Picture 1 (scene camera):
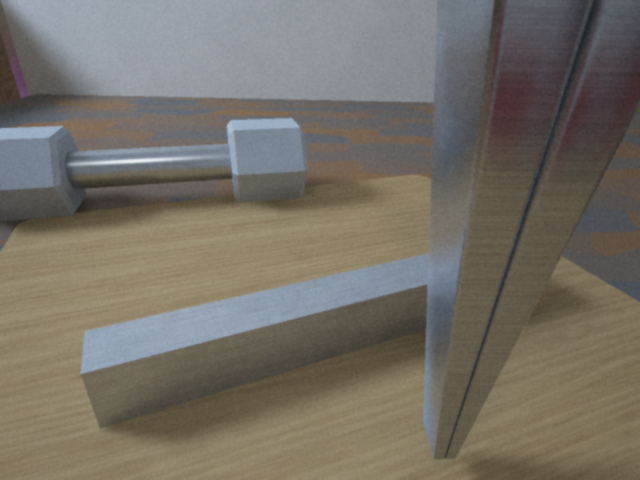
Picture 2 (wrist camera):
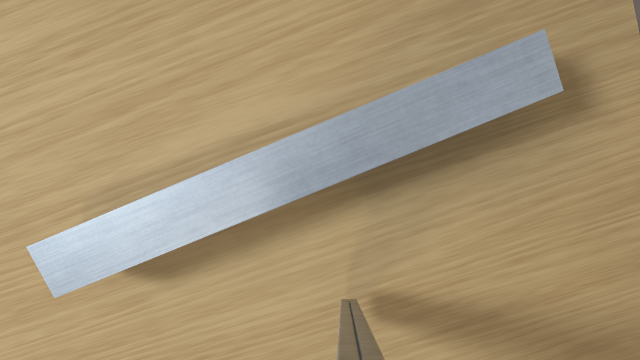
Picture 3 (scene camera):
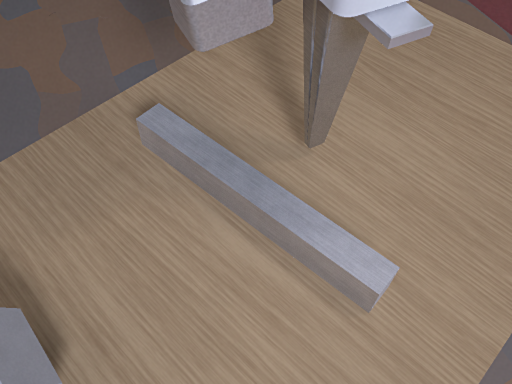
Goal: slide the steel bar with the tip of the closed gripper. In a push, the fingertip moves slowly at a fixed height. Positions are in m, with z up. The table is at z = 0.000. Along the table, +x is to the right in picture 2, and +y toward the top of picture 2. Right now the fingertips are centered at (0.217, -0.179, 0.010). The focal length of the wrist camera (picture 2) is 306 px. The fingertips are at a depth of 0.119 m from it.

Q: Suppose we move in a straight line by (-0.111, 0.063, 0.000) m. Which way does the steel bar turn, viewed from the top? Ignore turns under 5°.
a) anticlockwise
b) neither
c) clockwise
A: c
